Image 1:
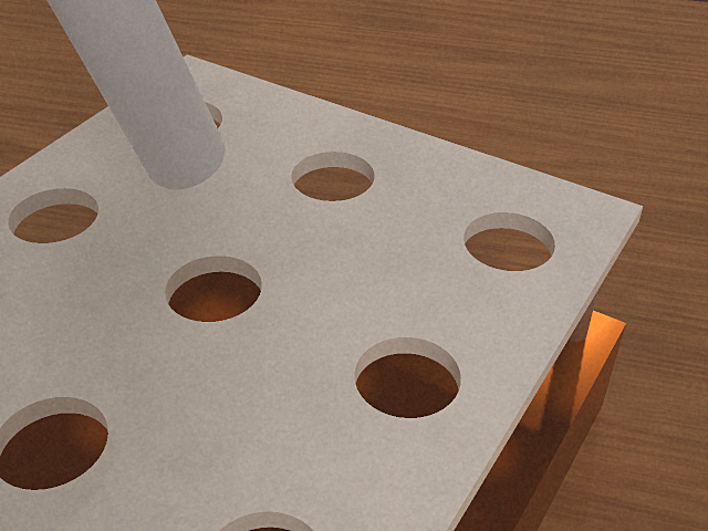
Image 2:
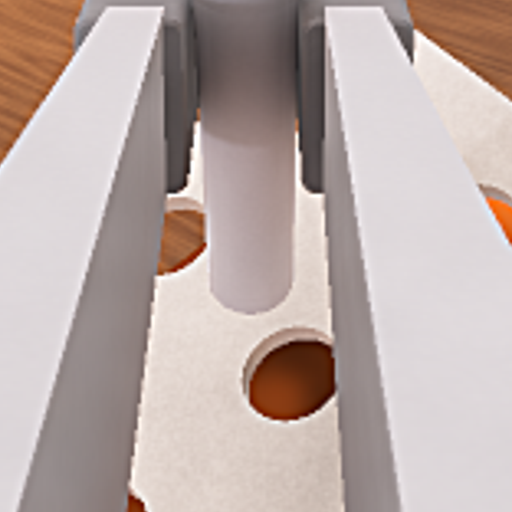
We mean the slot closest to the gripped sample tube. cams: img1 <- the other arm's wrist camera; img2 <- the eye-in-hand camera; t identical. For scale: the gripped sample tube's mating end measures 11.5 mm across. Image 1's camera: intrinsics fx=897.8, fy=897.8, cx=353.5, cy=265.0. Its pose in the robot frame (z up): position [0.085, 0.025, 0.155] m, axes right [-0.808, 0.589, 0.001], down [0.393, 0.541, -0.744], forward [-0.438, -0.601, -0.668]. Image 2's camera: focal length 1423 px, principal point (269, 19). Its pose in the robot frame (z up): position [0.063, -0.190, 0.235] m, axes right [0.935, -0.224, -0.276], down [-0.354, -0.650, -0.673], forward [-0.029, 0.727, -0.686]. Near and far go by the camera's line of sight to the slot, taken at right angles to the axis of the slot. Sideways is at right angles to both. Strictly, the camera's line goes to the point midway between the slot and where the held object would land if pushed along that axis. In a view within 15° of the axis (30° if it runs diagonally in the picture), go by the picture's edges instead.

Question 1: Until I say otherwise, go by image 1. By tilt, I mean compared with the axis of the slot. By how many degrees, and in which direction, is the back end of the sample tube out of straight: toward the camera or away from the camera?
2°, toward the camera
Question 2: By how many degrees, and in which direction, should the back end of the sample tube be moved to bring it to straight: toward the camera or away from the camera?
2°, away from the camera
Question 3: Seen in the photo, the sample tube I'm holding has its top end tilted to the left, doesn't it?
Yes
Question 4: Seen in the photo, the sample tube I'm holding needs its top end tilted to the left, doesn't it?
No
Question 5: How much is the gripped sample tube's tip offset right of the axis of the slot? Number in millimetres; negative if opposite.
-0.9
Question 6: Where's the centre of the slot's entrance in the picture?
(213, 287)
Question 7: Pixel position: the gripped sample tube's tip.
(189, 164)
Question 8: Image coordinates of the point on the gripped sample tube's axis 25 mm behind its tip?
(109, 13)
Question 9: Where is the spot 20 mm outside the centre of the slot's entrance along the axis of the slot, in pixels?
(199, 187)
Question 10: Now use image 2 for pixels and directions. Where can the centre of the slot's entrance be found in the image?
(292, 372)
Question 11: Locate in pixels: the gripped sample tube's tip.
(250, 281)
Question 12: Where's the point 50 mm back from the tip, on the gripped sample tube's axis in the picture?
(246, 26)
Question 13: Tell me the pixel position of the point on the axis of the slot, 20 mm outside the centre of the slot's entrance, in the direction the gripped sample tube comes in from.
(253, 299)
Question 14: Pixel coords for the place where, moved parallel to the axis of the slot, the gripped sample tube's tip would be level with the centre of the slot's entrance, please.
(298, 372)
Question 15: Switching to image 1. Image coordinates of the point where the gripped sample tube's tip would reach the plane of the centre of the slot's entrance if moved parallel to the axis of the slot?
(208, 288)
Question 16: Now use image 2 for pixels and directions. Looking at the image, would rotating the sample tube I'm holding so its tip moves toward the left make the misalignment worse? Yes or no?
Yes
